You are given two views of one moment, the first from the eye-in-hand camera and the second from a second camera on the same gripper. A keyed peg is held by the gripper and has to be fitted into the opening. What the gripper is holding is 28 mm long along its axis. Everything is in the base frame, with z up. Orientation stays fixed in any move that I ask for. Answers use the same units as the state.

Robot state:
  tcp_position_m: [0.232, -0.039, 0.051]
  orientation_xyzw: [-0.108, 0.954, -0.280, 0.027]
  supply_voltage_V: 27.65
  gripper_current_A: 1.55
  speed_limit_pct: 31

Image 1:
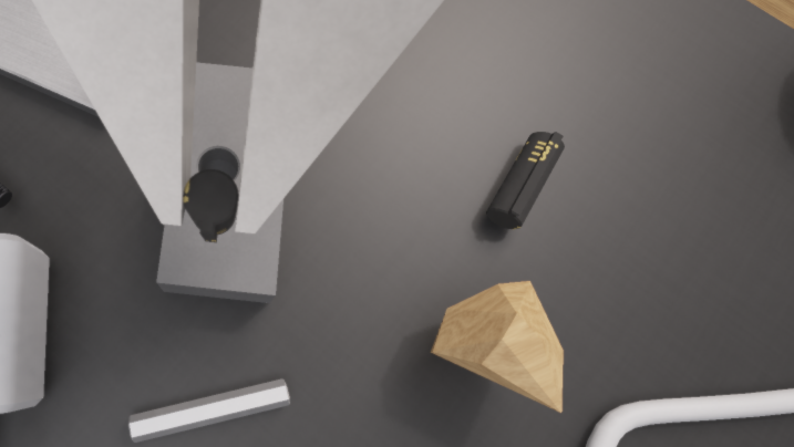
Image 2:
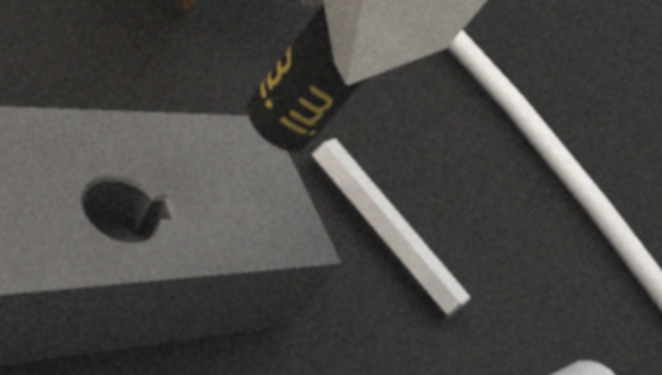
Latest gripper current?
1.55 A

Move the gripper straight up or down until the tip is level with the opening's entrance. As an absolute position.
[0.232, -0.039, 0.036]

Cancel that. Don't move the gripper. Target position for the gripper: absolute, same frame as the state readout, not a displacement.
[0.232, -0.039, 0.051]
